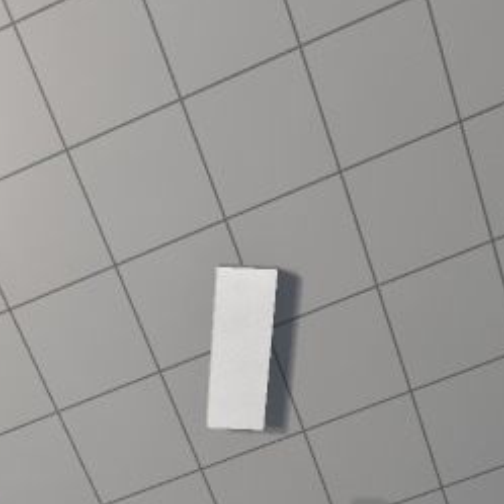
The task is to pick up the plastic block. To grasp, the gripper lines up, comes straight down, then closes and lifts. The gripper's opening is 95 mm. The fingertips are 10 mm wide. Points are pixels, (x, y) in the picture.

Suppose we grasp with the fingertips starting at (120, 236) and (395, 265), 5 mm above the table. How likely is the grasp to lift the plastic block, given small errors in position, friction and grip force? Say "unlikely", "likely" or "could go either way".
could go either way
